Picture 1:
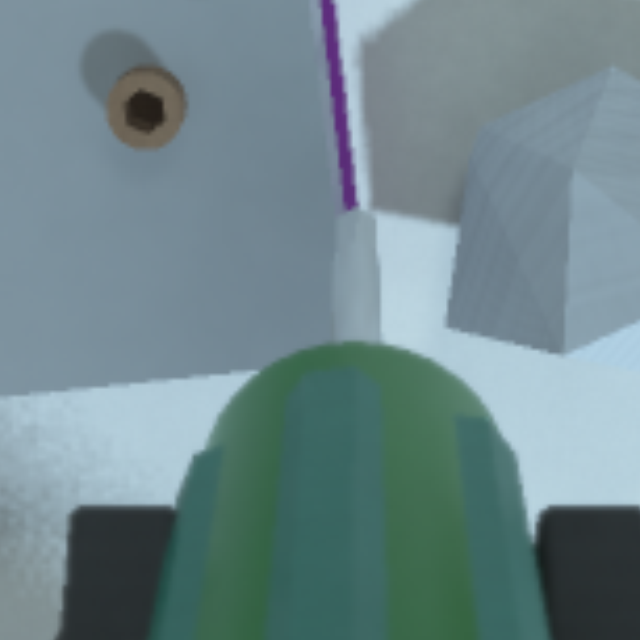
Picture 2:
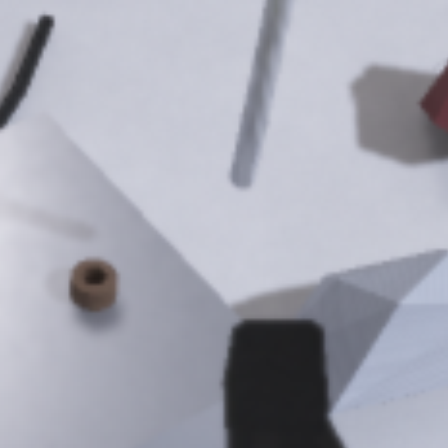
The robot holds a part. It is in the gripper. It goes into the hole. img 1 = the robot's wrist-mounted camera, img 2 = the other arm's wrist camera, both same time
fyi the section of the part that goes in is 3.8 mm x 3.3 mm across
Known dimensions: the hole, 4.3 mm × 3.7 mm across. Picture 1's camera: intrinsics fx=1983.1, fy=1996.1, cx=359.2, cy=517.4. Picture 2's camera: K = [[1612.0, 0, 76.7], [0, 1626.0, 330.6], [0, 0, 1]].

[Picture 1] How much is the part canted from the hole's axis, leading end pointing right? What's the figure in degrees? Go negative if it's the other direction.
-1
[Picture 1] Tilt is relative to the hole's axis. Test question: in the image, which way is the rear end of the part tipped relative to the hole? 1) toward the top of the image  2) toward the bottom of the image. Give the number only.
2
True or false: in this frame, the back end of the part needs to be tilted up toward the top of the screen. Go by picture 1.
True
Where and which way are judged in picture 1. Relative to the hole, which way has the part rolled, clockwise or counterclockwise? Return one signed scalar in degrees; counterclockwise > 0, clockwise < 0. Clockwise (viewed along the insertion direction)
-7
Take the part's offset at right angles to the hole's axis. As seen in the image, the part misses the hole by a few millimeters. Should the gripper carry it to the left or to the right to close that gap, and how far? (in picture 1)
To the left, 20 mm
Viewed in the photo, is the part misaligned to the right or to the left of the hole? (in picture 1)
Right
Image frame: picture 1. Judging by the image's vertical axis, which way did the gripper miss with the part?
Down
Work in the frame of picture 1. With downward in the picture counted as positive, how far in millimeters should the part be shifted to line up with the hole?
-7 mm
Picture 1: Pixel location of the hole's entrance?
(144,111)
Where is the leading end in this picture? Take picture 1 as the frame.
(356,227)
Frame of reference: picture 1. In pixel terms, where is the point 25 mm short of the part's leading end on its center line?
(356,325)
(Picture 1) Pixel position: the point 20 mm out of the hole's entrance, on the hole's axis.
(117,158)
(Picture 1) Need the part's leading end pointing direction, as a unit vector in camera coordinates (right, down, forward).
[0.00, -0.43, 0.90]
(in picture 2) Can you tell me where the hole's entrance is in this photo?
(94,276)
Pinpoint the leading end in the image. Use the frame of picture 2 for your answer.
(241,181)
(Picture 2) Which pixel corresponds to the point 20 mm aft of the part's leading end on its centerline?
(263,79)
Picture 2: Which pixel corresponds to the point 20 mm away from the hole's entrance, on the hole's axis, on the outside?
(100,181)
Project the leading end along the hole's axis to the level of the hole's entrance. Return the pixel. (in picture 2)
(229,262)
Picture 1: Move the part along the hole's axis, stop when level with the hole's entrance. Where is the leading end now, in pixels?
(359,181)
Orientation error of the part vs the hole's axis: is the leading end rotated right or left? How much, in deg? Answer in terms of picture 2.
2° left
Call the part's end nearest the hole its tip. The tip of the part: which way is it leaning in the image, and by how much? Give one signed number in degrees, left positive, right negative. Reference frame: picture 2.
2°
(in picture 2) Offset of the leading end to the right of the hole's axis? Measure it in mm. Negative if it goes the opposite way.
20
